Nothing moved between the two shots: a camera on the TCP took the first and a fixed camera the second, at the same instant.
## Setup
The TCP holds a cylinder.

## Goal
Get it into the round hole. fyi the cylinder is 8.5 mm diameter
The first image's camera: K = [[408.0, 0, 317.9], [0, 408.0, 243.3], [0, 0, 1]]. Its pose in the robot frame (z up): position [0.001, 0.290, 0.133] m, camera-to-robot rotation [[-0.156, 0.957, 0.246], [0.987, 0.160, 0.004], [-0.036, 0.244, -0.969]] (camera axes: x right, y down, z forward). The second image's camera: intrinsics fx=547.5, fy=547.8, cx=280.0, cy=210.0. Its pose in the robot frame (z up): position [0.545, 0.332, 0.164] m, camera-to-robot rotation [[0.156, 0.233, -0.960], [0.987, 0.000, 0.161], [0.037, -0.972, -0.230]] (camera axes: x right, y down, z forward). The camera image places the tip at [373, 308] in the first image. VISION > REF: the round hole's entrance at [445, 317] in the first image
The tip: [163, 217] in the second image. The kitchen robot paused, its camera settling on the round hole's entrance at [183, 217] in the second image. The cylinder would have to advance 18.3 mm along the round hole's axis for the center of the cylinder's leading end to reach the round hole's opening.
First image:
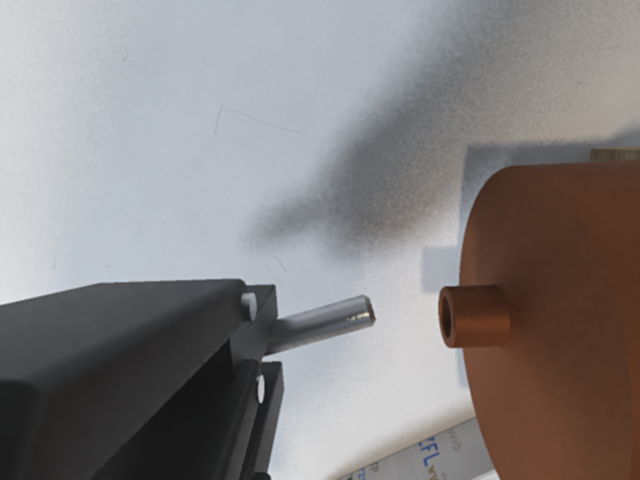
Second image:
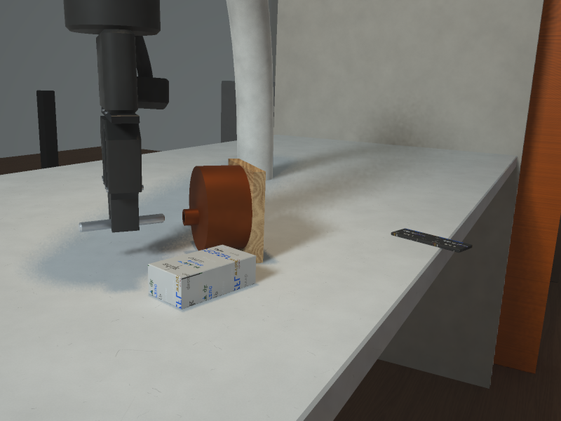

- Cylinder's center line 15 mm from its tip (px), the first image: [317, 324]
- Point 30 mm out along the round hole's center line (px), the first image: [327, 321]
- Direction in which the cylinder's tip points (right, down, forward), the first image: [0.95, -0.29, -0.10]
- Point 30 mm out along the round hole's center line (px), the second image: [151, 219]
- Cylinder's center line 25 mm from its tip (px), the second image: [137, 220]
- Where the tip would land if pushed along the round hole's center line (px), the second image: [183, 216]
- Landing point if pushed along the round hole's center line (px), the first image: [445, 306]

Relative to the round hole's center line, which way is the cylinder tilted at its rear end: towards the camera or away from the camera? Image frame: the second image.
Towards

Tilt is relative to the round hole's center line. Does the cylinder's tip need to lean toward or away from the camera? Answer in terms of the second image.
It needs to lean toward the camera.

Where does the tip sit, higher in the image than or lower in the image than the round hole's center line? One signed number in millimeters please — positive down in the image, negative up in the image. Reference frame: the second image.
-1

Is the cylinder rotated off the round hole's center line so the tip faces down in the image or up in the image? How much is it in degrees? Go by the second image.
3° up

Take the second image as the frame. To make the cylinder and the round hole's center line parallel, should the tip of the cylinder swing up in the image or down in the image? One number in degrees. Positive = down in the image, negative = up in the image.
3

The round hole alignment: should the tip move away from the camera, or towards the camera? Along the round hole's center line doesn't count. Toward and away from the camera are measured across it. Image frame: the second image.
Towards

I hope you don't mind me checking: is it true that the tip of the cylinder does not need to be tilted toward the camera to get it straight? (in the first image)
Yes

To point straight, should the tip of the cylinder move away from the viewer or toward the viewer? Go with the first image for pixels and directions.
away
